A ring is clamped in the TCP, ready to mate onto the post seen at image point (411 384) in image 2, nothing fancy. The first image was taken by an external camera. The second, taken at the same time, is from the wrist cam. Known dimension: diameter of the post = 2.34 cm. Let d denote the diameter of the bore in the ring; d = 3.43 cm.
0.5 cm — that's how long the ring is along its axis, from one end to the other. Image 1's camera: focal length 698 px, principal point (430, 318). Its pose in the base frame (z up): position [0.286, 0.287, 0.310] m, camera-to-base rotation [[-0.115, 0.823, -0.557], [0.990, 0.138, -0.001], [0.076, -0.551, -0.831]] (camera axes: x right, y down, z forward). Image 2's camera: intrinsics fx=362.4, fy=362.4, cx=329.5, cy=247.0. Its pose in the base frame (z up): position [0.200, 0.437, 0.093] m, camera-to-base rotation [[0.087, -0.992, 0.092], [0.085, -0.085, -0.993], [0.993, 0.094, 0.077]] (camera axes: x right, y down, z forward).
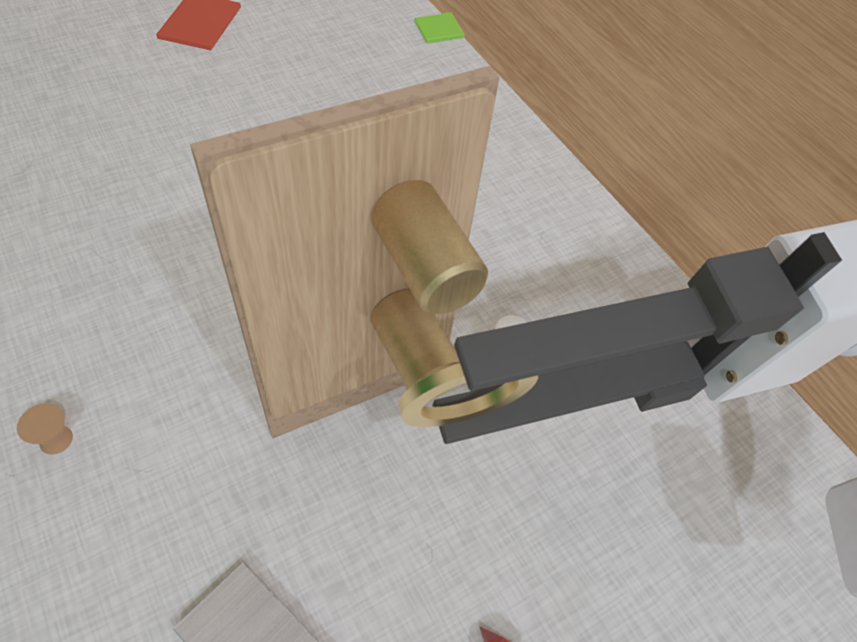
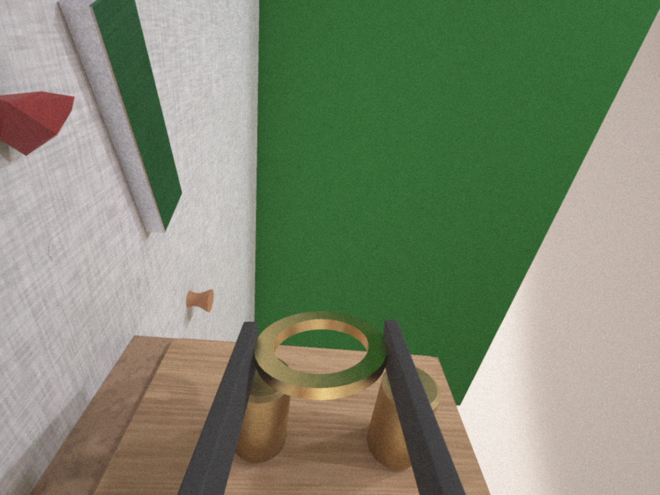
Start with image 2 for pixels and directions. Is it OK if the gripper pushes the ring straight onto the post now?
Not yet. Tilt the ring's back end 9° right and 8° towards the camera, pivoting on its leading end. Shift the ring 35.6 mm right and 11.5 mm away from the camera. Then slide it straight on.

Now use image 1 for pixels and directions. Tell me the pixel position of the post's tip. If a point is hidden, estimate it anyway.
(457, 292)

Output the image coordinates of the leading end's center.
(465, 386)

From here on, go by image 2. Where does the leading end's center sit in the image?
(321, 354)

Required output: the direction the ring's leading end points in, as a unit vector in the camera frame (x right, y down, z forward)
[0.00, 0.95, 0.32]

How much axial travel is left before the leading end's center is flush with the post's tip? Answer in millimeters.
13.4 mm

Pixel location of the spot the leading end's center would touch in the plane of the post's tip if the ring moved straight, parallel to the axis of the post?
(317, 379)

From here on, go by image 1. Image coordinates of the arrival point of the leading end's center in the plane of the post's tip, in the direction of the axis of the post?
(447, 354)

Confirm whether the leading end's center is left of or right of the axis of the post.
left
